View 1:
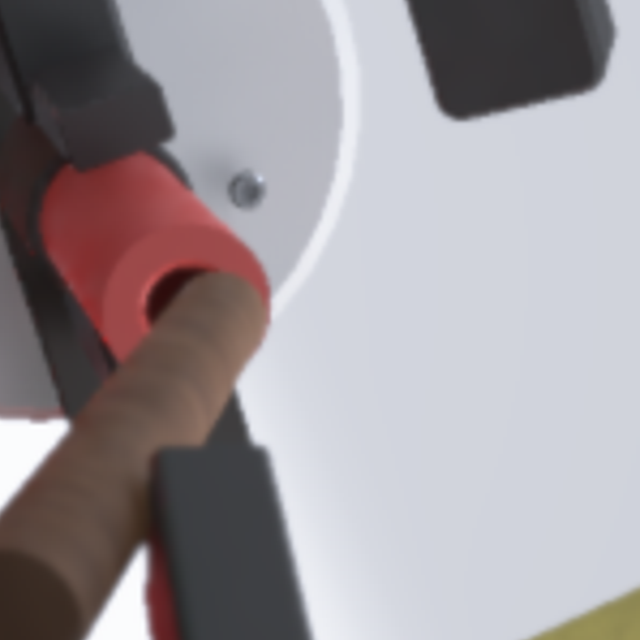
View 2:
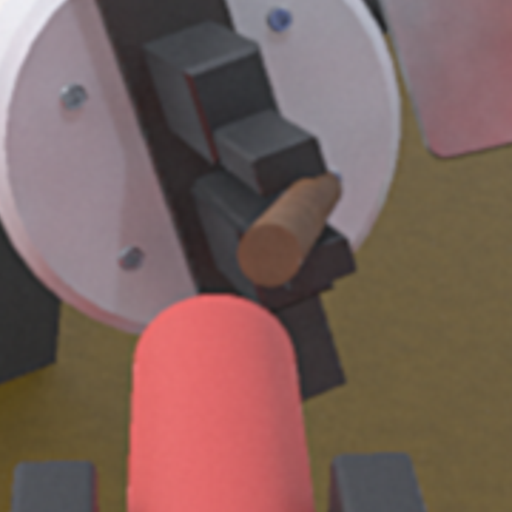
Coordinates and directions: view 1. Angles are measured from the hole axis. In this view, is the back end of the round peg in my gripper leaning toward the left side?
Yes
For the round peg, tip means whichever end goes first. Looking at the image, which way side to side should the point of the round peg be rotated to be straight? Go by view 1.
Left
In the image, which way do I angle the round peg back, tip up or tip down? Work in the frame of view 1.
Tip up
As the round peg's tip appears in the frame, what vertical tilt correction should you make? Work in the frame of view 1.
Tip tilted up
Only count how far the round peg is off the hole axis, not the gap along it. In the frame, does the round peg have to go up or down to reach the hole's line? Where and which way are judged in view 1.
It has to go down in the frame.
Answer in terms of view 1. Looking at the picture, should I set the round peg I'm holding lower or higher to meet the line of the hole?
lower
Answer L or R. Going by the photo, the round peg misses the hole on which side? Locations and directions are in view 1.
L
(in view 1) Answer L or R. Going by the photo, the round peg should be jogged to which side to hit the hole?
R
